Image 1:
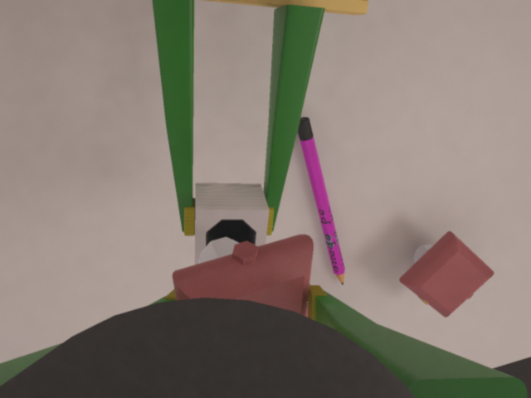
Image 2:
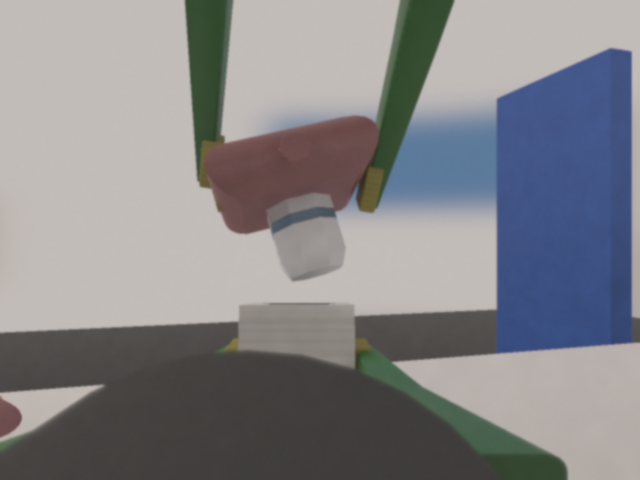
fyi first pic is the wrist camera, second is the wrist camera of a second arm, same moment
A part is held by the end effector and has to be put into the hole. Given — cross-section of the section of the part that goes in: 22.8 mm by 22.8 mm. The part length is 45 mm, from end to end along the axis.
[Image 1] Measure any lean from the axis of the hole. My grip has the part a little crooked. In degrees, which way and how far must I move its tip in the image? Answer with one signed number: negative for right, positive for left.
-15°

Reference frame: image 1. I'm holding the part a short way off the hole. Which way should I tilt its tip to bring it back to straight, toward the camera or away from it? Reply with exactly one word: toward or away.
away

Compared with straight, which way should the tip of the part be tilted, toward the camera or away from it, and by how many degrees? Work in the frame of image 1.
Away from the camera, 8°
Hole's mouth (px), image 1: [230, 240]
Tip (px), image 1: [219, 253]
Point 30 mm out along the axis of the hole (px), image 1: [236, 279]
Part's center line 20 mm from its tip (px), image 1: [234, 282]
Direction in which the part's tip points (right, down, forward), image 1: [-0.41, -0.54, 0.74]
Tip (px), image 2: [317, 273]
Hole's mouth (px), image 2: [299, 303]
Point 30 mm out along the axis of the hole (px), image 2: [299, 217]
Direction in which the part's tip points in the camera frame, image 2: [0.28, 0.94, -0.20]
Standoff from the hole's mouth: 11 mm
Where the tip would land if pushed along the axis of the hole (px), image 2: [317, 303]
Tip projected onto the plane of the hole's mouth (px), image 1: [218, 240]

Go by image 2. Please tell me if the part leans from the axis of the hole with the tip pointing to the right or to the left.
Right

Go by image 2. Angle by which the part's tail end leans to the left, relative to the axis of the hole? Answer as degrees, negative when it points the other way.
16
